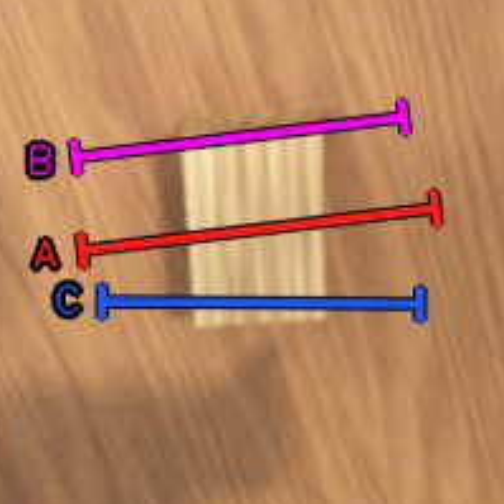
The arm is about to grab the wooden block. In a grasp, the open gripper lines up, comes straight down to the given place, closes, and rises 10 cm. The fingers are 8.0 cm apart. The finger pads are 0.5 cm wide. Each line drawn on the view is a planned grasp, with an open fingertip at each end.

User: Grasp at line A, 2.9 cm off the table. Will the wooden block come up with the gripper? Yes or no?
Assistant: No
